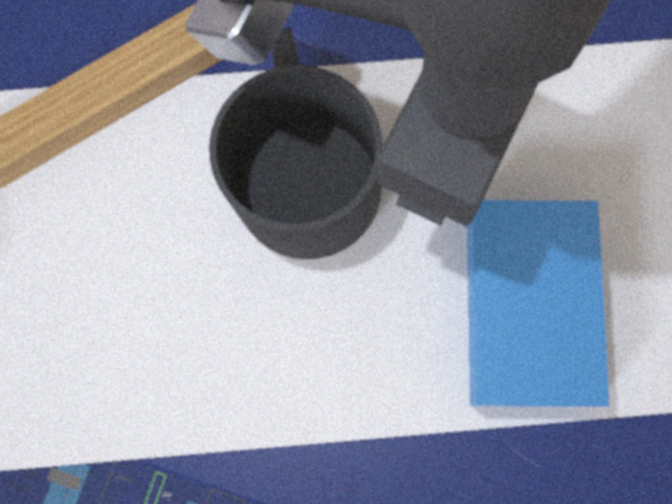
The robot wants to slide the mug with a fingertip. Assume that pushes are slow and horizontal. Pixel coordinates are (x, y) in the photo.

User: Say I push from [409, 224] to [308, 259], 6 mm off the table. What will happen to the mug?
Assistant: It slides, and turns clockwise by about 40° (seen from above).
